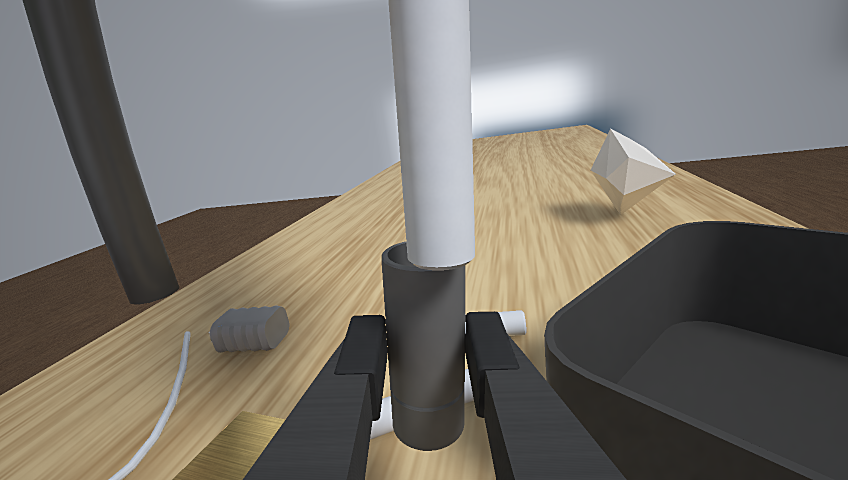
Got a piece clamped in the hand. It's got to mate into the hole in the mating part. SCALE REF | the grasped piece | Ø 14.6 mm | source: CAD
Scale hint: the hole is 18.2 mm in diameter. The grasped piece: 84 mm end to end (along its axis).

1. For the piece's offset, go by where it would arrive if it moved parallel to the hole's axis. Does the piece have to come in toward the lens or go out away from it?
out
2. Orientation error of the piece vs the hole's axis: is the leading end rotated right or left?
Right
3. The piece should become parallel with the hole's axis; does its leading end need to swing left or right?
Left
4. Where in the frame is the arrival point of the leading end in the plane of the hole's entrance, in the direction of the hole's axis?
x=441, y=273
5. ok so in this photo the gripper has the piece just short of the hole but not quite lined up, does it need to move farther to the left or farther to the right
farther to the left
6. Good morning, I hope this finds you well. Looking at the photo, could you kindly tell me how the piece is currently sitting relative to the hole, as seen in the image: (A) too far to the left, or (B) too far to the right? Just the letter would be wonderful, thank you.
B
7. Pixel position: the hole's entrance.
x=423, y=252
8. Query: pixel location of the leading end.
x=441, y=260
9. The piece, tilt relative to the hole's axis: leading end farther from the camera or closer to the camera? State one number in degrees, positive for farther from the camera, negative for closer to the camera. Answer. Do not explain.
-3.2
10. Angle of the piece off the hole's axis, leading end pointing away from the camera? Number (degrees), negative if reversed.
-3.2
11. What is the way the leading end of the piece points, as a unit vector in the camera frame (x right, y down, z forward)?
[0.06, 0.96, 0.27]
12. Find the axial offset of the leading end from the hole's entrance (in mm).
3.1
